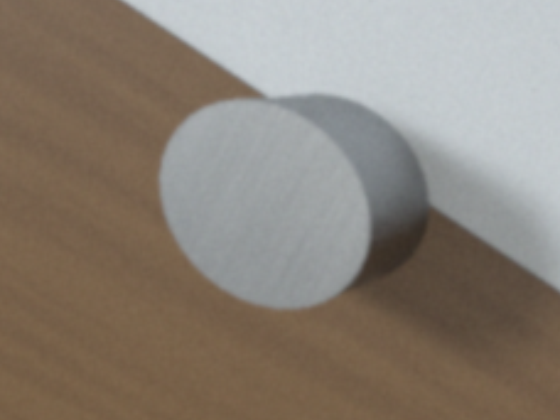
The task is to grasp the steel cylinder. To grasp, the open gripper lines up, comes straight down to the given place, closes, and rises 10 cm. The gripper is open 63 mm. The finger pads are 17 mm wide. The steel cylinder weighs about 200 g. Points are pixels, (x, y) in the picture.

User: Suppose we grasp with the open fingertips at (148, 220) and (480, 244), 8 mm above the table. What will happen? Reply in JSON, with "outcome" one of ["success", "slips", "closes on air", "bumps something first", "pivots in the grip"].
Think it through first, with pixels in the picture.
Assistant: Way in: clear.
The fingers overlap it by 17 mm from their tips.
Width at the pads: 35 mm
Once gripped, the pads press on it head-on.
Weight: about 200 g
Center of mass: (303, 198), 7 mm horizontally from the middle of where it's gripped
The pads can hold that.
Answer: {"outcome": "success"}
